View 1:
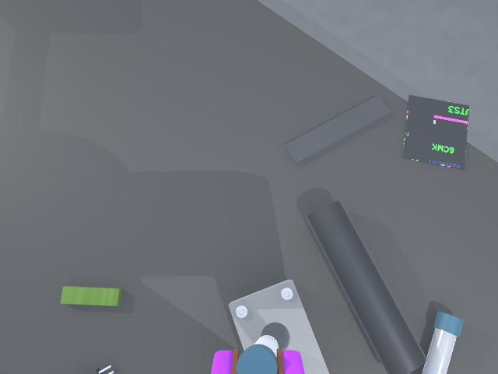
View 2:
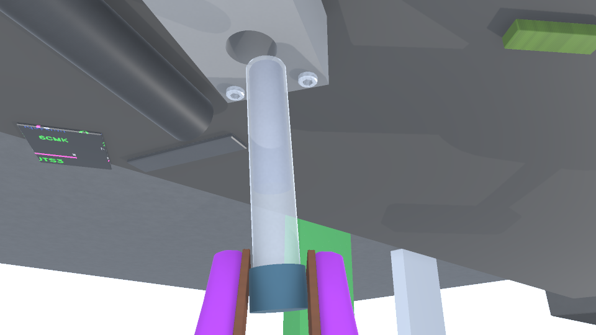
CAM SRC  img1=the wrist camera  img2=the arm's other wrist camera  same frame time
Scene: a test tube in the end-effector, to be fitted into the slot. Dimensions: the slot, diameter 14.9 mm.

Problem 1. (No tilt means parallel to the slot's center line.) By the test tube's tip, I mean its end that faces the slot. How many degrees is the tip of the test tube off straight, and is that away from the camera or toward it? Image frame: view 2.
3°, toward the camera
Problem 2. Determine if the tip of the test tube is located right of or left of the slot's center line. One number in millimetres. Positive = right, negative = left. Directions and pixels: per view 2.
+4
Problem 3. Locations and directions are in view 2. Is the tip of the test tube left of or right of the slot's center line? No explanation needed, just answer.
right
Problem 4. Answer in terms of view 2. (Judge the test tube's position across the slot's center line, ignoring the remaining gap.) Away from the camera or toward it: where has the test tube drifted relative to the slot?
Toward it
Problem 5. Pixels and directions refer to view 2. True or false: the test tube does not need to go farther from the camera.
False
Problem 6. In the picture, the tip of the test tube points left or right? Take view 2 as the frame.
left
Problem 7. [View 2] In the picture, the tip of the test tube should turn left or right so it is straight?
right
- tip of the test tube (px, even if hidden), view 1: [267, 347]
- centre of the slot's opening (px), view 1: [275, 337]
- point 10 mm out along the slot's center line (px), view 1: [276, 341]
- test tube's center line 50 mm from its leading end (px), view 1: [259, 362]
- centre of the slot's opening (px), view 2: [251, 48]
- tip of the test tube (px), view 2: [265, 66]
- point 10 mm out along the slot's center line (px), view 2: [249, 77]
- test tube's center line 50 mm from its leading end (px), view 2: [275, 248]
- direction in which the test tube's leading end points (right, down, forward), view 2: [-0.07, -0.93, 0.36]
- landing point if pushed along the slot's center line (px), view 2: [266, 42]
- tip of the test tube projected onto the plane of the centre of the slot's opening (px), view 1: [266, 344]
